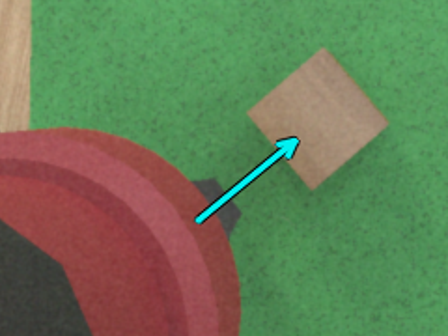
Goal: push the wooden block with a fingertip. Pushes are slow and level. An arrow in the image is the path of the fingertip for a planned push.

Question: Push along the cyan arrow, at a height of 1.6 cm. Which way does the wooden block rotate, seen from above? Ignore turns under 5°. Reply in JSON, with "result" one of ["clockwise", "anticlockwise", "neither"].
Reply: {"result": "neither"}
